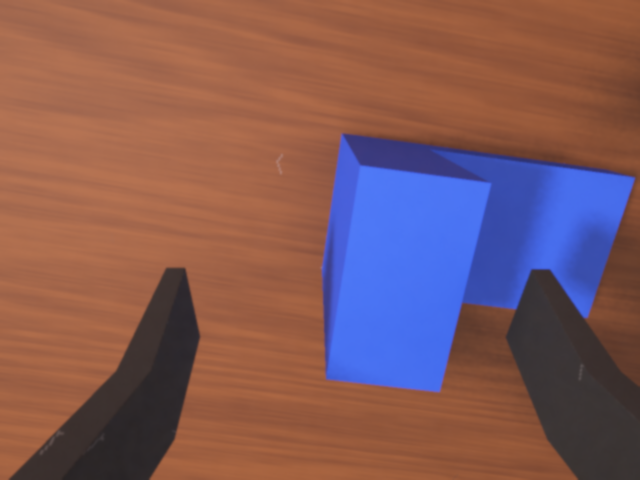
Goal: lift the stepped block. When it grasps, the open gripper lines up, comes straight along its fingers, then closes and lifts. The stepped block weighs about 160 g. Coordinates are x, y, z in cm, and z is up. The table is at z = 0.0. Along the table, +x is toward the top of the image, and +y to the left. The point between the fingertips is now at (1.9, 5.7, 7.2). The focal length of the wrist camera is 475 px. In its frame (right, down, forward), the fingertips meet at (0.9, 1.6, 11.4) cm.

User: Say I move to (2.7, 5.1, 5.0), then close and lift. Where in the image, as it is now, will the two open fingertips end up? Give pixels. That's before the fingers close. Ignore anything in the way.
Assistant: (230, 242) and (509, 243)

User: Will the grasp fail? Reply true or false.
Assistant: false
